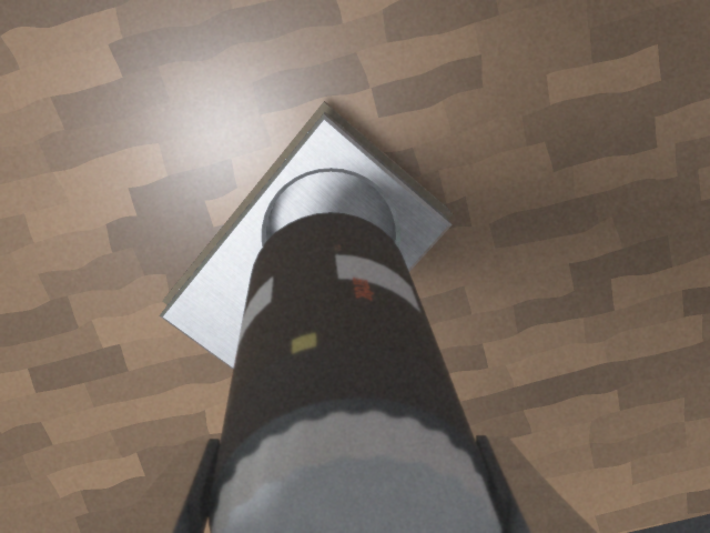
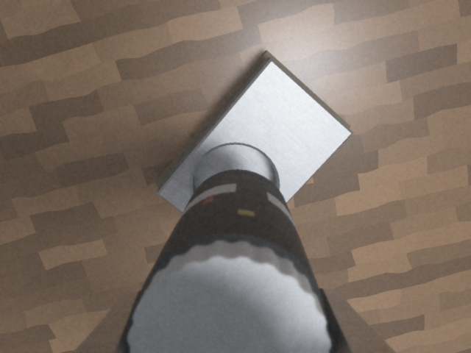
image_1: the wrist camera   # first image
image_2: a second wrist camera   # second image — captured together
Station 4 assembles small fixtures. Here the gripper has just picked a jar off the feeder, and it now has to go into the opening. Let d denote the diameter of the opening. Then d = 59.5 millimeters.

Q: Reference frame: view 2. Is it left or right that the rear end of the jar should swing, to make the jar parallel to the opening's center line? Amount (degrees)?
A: 2° right

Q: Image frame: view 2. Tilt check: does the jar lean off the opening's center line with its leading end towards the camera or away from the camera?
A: away

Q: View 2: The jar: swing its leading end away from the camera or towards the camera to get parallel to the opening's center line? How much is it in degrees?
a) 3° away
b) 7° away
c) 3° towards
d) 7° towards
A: d

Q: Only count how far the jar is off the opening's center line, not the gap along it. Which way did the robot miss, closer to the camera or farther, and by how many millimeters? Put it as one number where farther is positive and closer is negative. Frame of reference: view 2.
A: -2 mm

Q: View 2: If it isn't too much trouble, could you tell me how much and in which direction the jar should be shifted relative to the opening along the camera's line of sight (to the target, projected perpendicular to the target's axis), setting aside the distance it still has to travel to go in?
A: 2 mm away from the camera
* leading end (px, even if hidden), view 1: (329, 285)
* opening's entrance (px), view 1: (331, 237)
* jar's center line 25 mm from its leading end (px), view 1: (332, 318)
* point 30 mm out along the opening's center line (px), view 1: (330, 255)
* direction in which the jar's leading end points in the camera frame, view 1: [-0.08, -0.39, 0.92]
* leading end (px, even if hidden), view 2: (237, 219)
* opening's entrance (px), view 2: (234, 186)
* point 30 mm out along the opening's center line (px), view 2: (236, 201)
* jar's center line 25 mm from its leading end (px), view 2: (236, 233)
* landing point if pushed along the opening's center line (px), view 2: (234, 184)
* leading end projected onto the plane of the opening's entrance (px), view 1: (331, 242)

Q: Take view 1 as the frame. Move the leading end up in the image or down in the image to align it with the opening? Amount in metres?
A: 0.002 m up
